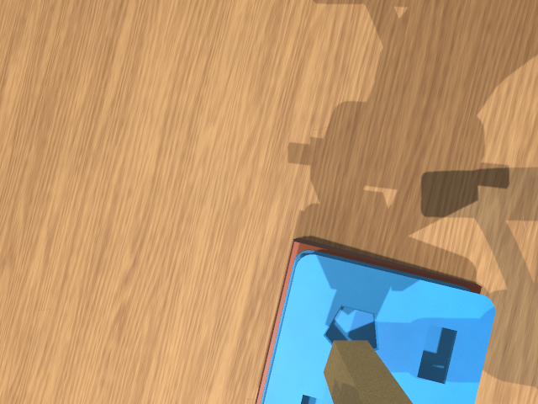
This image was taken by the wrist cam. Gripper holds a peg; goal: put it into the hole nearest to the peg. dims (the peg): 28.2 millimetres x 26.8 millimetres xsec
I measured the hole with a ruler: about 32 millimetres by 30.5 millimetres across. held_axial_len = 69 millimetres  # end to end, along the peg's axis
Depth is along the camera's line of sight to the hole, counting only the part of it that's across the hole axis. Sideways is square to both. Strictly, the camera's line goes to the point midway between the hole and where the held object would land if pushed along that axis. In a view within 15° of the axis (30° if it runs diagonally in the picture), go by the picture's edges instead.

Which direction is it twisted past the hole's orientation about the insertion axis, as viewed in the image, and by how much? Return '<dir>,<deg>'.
counterclockwise,13.2
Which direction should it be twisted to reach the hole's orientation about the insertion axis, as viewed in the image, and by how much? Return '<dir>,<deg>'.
clockwise,13.2
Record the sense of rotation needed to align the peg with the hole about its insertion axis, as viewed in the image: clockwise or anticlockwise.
clockwise
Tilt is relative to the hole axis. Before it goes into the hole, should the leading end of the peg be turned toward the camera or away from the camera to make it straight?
away
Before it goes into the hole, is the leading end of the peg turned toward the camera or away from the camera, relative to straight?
toward
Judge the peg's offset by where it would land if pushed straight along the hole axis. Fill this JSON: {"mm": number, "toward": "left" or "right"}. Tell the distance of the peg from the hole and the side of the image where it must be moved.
{"mm": 9, "toward": "right"}
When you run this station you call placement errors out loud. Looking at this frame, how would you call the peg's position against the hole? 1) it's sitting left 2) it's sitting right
1
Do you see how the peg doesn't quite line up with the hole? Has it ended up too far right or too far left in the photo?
It's ended up too far left.
